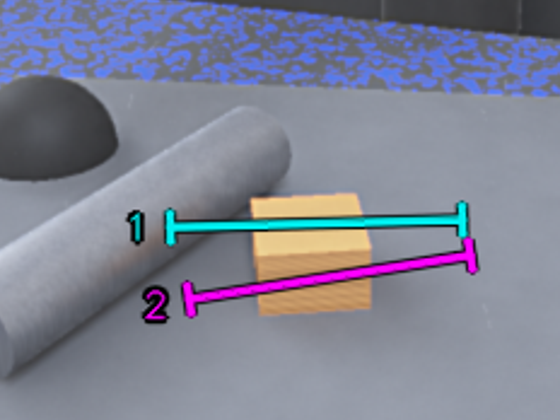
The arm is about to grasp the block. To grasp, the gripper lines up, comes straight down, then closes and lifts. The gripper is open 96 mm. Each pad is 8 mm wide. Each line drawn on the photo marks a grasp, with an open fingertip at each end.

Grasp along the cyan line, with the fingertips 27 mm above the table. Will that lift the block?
No
